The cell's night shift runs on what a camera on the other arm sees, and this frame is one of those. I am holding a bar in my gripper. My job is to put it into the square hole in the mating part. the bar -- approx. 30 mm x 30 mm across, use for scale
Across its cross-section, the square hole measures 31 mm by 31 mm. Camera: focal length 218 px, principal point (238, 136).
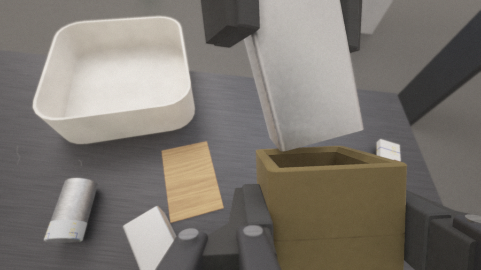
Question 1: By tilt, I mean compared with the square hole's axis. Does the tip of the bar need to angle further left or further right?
Further left
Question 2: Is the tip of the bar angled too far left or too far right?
Too far right
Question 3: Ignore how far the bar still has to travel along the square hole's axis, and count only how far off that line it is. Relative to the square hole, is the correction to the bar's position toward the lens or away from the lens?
Toward the lens
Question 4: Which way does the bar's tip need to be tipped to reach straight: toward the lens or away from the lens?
Toward the lens, by 8°.
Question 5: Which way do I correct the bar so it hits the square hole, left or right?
right
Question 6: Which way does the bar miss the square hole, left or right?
left
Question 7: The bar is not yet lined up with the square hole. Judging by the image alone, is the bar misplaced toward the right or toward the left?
Toward the left
